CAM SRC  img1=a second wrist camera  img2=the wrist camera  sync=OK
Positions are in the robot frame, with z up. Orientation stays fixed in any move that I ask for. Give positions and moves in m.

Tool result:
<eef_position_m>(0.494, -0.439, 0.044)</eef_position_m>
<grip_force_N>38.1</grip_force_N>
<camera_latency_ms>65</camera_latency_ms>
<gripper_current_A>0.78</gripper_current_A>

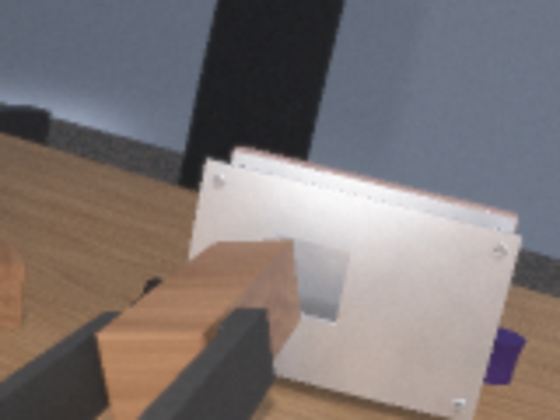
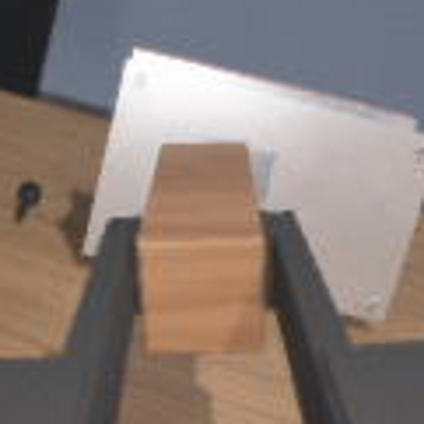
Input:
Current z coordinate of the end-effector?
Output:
0.044 m
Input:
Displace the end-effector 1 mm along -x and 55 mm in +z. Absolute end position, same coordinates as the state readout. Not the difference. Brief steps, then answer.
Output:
Now at (0.494, -0.439, 0.044)
Move by (-0.001, 0.000, 0.055)
x: 0.494 - 0.001 = 0.493
y: -0.439 + 0.000 = -0.439
z: 0.044 + 0.055 = 0.099
Answer: (0.493, -0.439, 0.099)
